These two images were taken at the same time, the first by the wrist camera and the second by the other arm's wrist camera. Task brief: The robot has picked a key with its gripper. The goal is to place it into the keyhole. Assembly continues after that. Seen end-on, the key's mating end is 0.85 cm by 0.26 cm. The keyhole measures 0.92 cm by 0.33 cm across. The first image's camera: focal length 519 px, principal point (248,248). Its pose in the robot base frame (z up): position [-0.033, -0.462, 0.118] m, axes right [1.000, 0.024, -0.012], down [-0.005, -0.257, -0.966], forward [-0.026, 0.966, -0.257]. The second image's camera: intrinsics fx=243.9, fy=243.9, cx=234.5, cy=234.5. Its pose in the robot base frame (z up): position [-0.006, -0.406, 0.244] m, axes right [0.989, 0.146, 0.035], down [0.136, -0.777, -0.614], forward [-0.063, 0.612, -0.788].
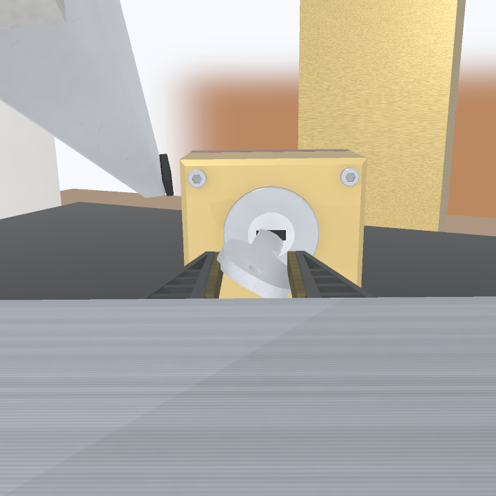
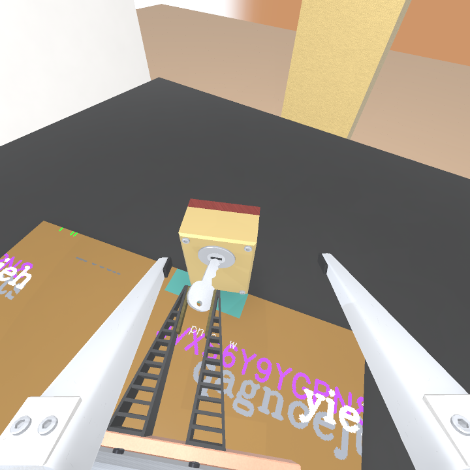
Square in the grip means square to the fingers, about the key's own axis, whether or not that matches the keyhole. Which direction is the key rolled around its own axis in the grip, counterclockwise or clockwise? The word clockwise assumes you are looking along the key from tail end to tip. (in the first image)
clockwise
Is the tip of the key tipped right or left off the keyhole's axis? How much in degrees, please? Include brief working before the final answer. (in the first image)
Tip at (271,236)
30 mm back along its center line: (257,267)
If it were straight, that would be at (275,264)
The difference has a component of 18.2 px left
At about 3.96 px/mm, that's 18.2 / 3.96 = 4.6 mm
Its tail end leans asin(4.6 / 30) = 9° that way, so its tip points right
So: right, 9°
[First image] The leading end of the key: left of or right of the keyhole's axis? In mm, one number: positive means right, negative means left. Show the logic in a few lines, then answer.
Tip at (271,236), keyhole at (271,235)
Gap along the axis ≈ 1.1 mm
Pushed straight in, it lands at (271,235)
Its miss has a component of 0.4 px right
Scale that way ≈ 3.23 px/mm
Offset = 0.4 / 3.23 = 0.1 mm
So: 0.1
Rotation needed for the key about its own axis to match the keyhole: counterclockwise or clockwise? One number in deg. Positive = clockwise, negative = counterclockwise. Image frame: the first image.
-29
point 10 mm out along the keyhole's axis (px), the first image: (272,243)
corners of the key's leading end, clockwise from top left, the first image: (270,231), (277,235), (273,242), (266,237)
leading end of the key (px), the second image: (216,259)
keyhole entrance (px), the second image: (216,258)
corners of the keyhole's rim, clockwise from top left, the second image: (210,256), (222,258), (222,260), (210,258)
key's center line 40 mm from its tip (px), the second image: (197,307)
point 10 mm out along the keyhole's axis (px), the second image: (213,269)
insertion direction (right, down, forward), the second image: [0.13, -0.78, 0.61]
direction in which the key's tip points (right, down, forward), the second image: [0.28, -0.77, 0.58]
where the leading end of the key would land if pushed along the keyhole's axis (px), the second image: (216,258)
